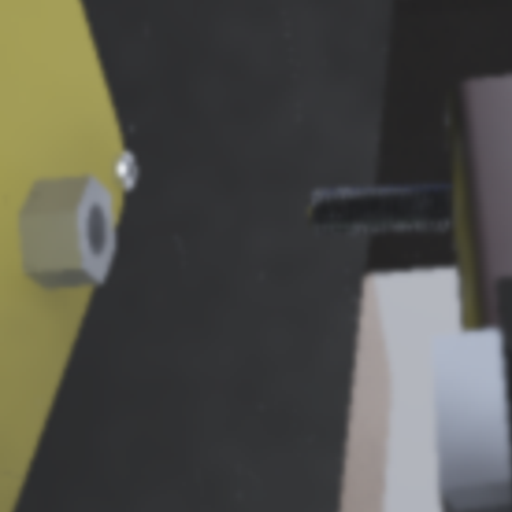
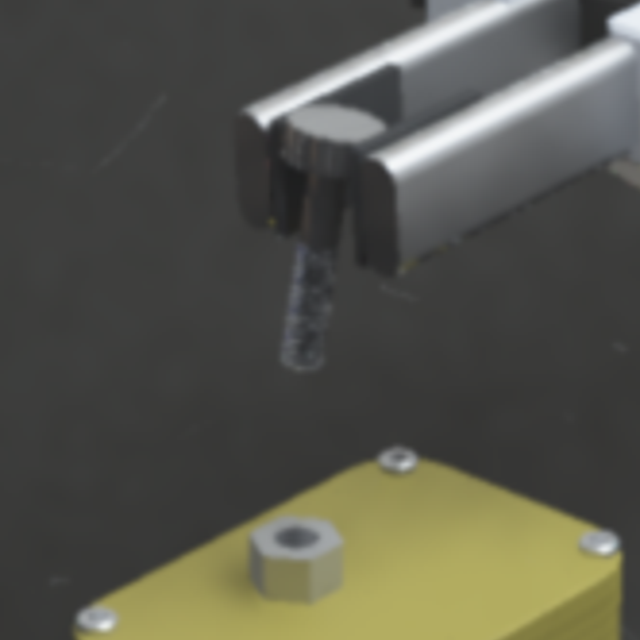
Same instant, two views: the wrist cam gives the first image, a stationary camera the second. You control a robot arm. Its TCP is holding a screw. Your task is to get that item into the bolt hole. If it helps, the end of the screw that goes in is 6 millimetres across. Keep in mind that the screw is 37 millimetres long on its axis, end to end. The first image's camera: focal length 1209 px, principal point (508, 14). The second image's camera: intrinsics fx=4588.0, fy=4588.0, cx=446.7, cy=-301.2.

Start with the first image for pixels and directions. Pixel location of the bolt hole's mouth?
(96, 229)
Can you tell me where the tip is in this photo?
(315, 213)
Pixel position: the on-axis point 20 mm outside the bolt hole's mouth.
(252, 216)
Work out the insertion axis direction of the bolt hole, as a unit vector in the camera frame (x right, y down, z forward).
[-1.00, 0.09, 0.01]
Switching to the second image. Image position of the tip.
(301, 362)
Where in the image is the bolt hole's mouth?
(296, 537)
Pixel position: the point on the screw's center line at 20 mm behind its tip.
(320, 234)
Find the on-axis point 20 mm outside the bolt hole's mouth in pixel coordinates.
(295, 414)
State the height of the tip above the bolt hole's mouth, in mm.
28
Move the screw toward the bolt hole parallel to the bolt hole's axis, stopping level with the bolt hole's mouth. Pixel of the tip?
(301, 536)
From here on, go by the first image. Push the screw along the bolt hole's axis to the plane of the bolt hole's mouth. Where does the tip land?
(94, 232)
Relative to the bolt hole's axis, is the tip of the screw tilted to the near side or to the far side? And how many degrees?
9° to the far side
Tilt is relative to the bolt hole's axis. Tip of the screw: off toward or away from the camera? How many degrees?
Away, 9°
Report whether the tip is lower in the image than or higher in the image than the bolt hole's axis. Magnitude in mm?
0 mm
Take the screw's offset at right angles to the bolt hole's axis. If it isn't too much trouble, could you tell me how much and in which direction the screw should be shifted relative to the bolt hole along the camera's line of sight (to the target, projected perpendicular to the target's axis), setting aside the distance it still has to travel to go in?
1 mm away from the camera
